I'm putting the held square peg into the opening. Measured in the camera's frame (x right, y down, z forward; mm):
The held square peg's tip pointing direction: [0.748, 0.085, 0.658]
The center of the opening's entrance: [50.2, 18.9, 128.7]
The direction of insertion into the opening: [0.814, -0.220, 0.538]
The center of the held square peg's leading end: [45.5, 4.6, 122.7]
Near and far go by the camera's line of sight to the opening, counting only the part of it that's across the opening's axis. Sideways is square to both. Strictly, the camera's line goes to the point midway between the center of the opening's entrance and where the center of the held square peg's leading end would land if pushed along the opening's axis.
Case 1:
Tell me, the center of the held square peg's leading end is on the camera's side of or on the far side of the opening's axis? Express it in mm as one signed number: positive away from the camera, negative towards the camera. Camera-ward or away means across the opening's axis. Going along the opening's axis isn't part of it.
-8.5

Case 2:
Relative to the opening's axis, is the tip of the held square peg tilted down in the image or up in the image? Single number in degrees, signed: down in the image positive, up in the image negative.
13

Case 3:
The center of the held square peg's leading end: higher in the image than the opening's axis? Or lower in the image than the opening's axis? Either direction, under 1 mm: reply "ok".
Higher

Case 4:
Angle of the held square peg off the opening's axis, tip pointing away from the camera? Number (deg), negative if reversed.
15
